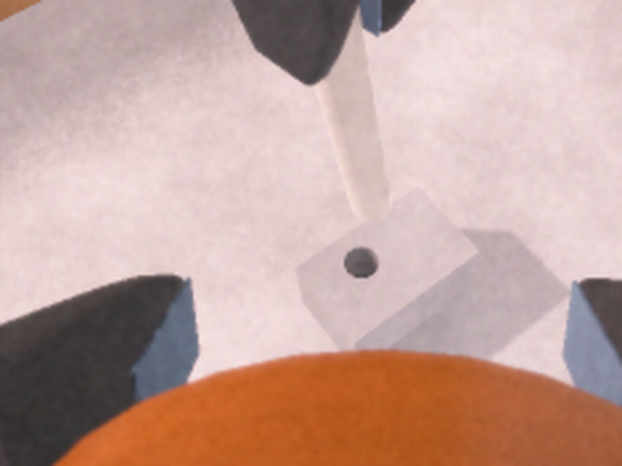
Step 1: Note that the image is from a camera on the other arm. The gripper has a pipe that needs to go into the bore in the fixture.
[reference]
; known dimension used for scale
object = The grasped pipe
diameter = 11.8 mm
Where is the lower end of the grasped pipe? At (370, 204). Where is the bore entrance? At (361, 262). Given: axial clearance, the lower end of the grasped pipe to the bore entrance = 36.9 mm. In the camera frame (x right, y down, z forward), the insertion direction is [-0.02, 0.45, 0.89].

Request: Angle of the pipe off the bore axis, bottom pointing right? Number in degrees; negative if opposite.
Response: 5
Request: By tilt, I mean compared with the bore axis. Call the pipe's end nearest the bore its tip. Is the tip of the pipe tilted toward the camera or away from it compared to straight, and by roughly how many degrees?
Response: Away from the camera, 7°
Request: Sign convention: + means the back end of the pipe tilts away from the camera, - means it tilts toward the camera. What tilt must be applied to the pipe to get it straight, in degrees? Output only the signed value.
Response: +7
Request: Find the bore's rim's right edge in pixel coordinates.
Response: (379, 262)
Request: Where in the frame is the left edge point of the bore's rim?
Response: (343, 262)
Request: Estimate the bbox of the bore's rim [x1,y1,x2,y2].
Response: [343, 246, 379, 278]
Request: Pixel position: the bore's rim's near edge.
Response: (361, 278)
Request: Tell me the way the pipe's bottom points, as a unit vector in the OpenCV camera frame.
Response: [0.07, 0.34, 0.94]
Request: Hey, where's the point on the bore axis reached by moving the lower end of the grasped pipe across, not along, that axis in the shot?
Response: (359, 206)
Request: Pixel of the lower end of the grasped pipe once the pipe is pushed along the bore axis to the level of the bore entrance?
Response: (371, 260)
